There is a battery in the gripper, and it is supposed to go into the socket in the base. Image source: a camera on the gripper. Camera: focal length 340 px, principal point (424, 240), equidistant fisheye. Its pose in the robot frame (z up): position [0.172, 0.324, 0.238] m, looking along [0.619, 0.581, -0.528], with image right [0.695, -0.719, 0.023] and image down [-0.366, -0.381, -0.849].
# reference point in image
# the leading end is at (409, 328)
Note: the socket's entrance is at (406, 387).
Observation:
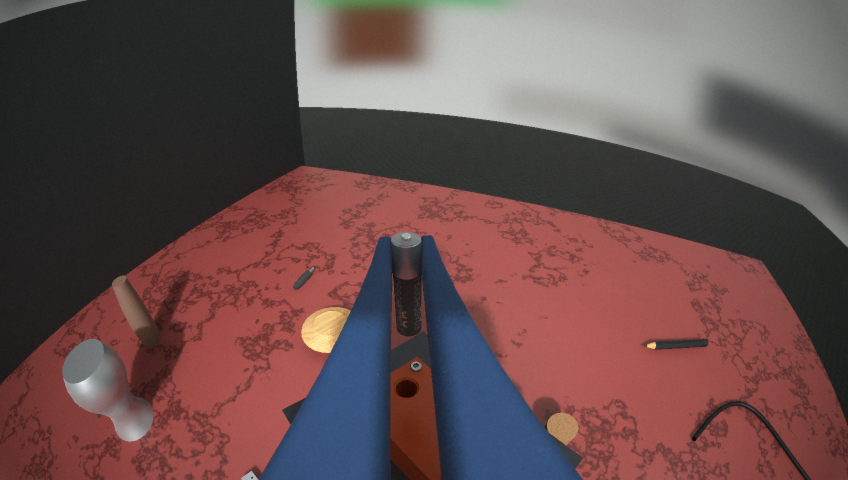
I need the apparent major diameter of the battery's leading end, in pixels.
24 px
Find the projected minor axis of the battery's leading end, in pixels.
17 px
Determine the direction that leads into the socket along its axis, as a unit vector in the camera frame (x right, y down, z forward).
[-0.02, 0.85, 0.53]
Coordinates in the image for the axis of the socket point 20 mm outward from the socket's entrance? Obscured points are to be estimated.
(405, 364)
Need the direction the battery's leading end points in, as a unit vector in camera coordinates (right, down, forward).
[0.00, 0.86, 0.52]
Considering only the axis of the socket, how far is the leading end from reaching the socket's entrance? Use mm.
42.2 mm
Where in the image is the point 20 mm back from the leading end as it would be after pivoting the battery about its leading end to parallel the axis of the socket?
(408, 292)
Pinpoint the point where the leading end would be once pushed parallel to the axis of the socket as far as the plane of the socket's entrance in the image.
(409, 383)
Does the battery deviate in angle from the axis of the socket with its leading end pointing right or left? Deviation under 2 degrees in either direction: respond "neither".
neither
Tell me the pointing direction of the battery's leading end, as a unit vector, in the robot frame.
[0.01, -0.02, -1.00]
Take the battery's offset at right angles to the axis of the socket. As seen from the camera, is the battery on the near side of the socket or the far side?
far
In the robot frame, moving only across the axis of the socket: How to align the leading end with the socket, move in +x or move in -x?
-x
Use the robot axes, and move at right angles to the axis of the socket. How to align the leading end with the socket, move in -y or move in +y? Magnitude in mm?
-y, 0.7 mm
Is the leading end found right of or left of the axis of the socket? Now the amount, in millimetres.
right, 1.7 mm
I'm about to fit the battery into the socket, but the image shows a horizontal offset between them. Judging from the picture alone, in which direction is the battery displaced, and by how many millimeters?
Right, 1.7 mm.
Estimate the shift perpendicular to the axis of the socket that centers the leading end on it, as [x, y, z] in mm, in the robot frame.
[-3.0, -0.7, 0.0]
